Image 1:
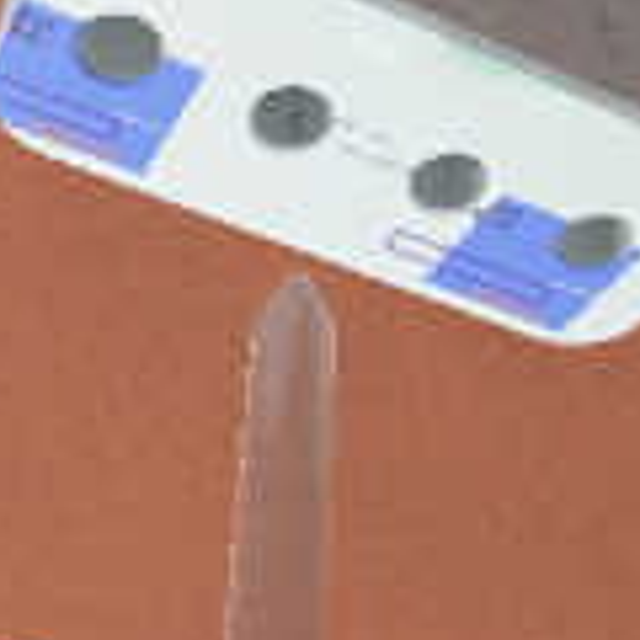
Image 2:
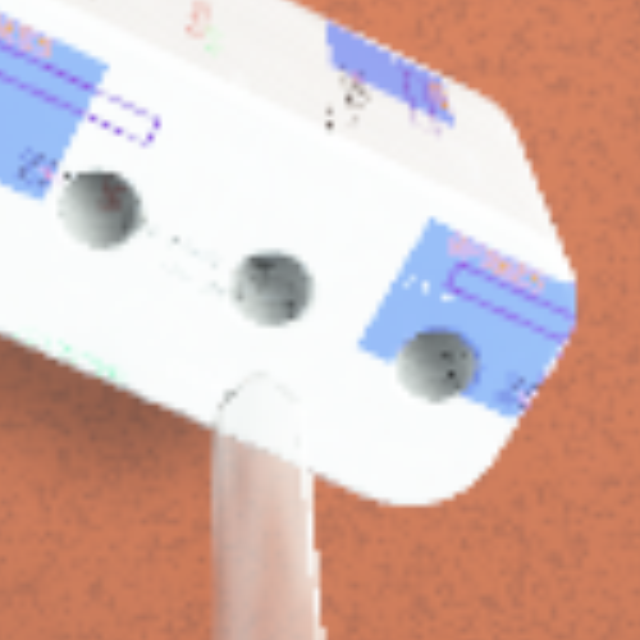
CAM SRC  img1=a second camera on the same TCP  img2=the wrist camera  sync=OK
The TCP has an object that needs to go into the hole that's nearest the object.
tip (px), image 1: (298, 276)
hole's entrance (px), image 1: (293, 121)
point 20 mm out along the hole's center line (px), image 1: (290, 237)
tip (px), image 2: (258, 379)
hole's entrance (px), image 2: (269, 292)
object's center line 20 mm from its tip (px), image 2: (262, 479)
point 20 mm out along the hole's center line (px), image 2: (268, 366)
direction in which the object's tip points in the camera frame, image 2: [-0.03, -0.37, 0.93]
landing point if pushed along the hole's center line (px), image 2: (261, 285)
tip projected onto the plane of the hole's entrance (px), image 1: (301, 127)
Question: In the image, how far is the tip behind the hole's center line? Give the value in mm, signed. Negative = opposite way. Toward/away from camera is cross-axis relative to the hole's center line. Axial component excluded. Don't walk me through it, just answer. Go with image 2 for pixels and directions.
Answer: -0.9
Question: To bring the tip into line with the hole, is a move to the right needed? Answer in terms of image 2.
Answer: yes
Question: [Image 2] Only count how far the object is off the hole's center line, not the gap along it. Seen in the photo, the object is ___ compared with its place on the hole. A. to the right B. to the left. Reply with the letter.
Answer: B
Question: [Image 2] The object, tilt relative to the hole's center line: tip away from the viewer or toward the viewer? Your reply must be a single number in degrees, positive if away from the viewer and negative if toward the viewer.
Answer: -2
